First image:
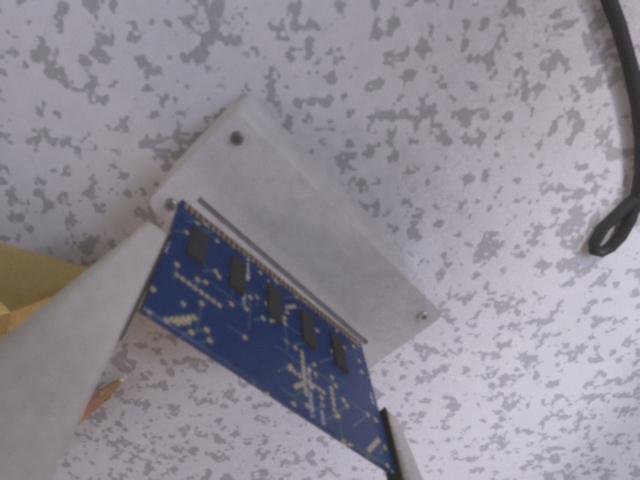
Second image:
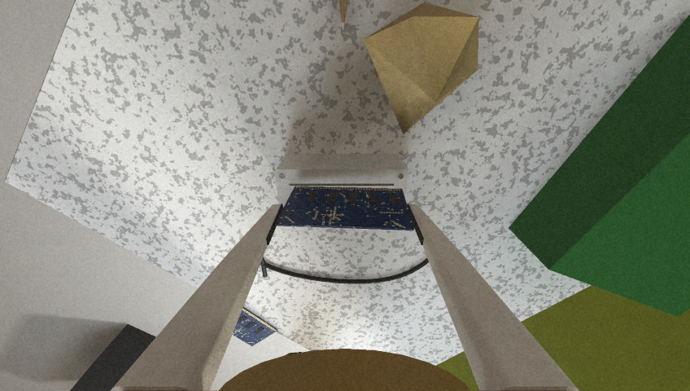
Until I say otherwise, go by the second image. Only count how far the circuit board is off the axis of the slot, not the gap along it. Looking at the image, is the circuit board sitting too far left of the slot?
No

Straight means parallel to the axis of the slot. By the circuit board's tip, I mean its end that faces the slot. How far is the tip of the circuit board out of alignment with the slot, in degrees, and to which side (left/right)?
3 degrees, right
